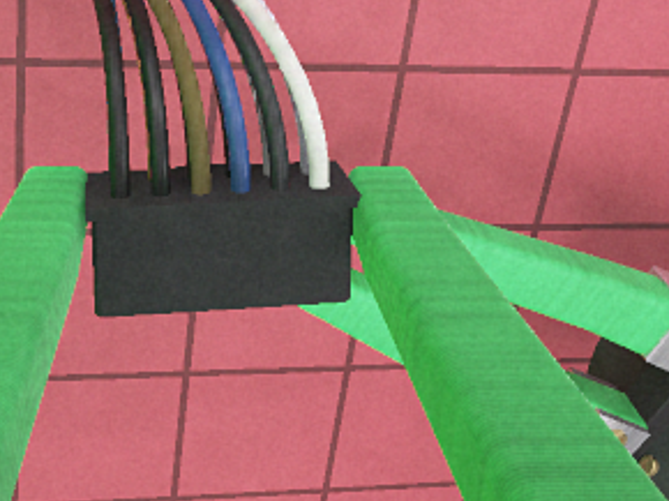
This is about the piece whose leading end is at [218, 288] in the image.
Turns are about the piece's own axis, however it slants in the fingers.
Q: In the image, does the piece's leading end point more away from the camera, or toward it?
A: away
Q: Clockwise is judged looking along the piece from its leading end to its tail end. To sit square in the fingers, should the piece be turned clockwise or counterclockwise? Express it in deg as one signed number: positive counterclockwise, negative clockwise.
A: 6
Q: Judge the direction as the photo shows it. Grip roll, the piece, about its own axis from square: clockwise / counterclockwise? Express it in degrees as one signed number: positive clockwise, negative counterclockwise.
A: -6
